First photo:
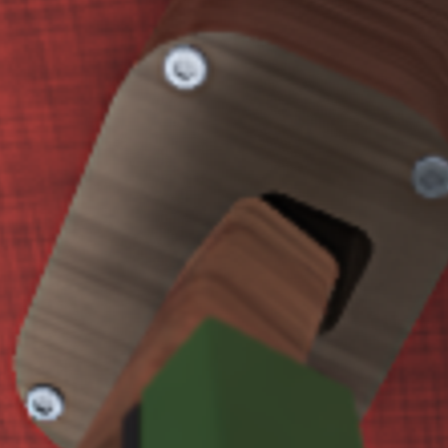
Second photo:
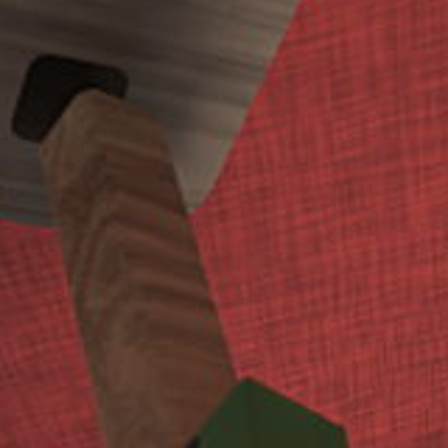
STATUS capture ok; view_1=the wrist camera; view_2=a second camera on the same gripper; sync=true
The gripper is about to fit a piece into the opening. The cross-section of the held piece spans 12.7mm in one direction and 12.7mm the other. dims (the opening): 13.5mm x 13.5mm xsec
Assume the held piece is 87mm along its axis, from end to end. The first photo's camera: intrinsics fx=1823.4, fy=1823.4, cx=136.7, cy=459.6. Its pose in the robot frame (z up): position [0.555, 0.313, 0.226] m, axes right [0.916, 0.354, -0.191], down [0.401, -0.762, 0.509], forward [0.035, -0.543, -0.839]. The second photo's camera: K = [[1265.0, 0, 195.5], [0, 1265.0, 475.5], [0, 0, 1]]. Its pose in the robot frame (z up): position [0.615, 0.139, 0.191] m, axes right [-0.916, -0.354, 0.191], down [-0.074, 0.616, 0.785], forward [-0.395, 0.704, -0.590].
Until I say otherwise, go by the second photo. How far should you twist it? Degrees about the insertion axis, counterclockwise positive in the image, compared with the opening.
+13.8

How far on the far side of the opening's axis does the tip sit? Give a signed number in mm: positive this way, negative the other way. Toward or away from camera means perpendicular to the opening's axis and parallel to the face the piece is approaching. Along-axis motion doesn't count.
+1.7

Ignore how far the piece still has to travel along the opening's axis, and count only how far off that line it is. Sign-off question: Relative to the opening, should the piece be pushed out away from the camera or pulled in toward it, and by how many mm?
In toward the camera, 1.7 mm

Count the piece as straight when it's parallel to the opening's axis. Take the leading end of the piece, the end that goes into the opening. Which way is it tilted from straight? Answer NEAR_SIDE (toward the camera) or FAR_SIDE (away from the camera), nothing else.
NEAR_SIDE

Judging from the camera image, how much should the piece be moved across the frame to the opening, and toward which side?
2.9 mm toward the left

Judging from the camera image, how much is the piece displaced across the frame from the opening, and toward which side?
2.9 mm toward the right

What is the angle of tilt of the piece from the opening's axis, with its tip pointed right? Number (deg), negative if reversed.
-1.1

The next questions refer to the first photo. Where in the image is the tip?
(258, 274)

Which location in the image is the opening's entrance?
(295, 264)

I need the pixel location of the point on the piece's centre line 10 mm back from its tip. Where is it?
(242, 308)

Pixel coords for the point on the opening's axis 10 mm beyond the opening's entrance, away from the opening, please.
(283, 307)

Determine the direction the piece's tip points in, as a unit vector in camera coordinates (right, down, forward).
[0.22, -0.43, 0.88]

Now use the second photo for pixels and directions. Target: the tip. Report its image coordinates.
(100, 138)

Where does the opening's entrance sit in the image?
(69, 104)

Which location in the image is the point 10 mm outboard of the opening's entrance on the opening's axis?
(80, 153)

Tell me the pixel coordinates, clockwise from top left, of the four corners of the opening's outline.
(33, 49), (134, 71), (102, 154), (6, 137)

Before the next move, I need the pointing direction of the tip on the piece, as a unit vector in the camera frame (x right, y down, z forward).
[-0.22, -0.83, 0.51]

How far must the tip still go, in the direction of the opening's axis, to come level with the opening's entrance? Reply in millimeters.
5.7 mm

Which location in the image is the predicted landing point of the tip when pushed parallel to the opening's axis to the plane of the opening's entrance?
(93, 110)

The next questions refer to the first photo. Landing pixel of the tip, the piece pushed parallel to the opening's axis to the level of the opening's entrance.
(266, 250)
